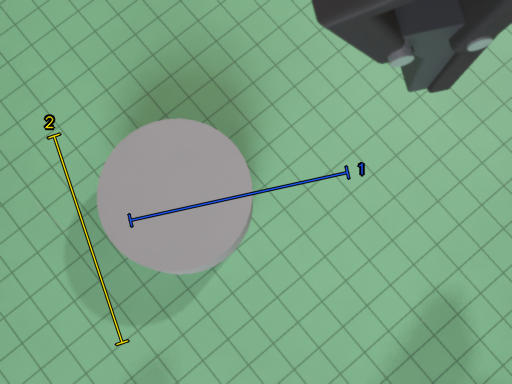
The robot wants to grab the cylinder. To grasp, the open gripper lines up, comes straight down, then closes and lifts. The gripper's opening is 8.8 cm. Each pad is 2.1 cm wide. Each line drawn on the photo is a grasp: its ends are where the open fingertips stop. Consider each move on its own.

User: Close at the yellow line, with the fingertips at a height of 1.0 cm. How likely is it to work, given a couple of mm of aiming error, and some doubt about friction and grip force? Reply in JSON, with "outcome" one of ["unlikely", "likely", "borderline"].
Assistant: {"outcome": "unlikely"}

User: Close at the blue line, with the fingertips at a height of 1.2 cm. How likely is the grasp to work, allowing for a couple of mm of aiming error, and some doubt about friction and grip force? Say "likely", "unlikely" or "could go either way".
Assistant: unlikely

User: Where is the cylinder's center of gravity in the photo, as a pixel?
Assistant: (178, 198)
